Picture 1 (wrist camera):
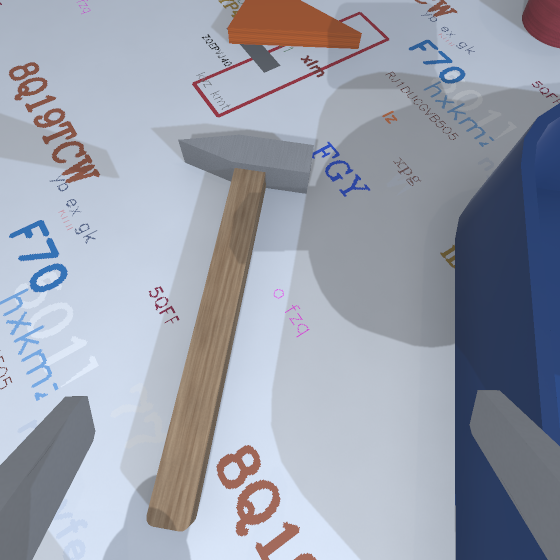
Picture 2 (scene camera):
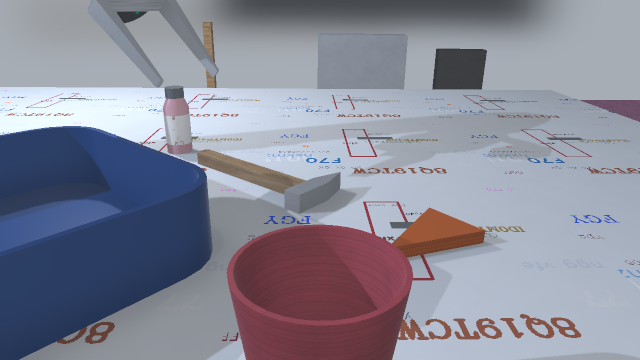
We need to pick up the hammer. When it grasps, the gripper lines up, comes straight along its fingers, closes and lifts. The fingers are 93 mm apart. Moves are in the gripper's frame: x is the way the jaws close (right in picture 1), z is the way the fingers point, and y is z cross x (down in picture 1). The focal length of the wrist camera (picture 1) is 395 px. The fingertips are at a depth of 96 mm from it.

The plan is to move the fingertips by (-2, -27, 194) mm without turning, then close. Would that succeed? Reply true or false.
true
